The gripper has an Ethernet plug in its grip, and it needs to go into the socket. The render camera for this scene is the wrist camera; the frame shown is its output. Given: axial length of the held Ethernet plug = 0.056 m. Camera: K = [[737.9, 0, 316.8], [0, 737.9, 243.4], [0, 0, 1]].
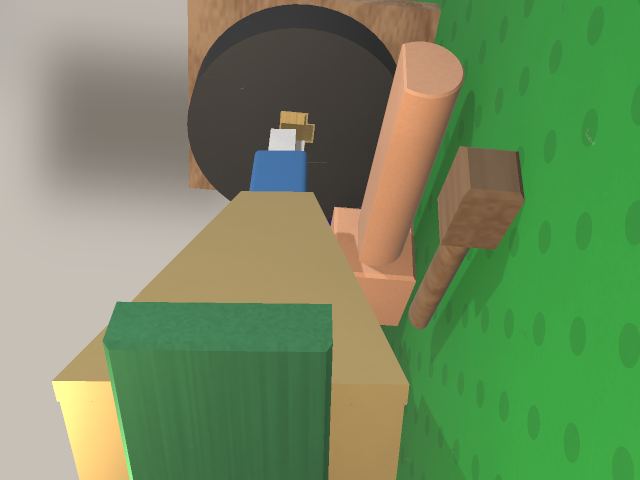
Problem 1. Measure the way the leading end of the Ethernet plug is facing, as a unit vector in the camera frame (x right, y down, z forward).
[0.00, -0.56, 0.83]

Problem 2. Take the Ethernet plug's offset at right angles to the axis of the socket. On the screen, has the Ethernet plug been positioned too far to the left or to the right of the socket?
It has been positioned too far to the left.

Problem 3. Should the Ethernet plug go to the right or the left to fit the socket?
It should go to the right.

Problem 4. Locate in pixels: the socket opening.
(292, 131)

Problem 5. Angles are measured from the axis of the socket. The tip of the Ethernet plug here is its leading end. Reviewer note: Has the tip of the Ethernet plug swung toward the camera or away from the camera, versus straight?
The tip has swung 5° away from the camera.

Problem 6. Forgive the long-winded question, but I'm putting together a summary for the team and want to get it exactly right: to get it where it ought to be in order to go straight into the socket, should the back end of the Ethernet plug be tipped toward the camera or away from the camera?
Away

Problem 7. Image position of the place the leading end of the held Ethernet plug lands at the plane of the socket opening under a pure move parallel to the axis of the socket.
(285, 120)

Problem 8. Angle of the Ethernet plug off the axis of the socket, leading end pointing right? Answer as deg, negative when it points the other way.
0

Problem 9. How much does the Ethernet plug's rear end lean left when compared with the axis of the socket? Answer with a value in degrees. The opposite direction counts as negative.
0

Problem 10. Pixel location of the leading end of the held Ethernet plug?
(283, 148)

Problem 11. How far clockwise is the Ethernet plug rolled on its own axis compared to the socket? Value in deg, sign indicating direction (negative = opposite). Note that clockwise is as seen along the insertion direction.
-5

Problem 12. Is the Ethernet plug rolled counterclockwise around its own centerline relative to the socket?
yes

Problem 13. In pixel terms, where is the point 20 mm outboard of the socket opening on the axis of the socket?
(290, 170)

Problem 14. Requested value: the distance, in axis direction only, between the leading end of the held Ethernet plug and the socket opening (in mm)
15 mm

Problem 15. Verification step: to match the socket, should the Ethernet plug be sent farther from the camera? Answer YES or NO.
YES
